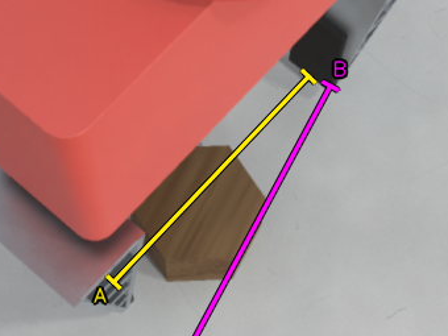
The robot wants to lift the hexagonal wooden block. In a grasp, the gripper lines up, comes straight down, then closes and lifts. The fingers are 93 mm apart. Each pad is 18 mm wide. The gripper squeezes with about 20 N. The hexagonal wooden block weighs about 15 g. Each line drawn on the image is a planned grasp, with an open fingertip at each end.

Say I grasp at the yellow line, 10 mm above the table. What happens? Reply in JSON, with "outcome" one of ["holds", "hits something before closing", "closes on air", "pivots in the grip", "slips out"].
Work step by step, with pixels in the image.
Open fingertips: (113, 282) and (308, 76)
Way in: clear.
The fingers overlap it by 13 mm from their tips.
Width at the pads: 37 mm
Once gripped, the pads press on it about 5° from head-on.
Weight: about 15 g
Center of mass: (197, 214), 5 mm horizontally from the middle of where it's gripped
The pads can hold that.
Answer: {"outcome": "holds"}
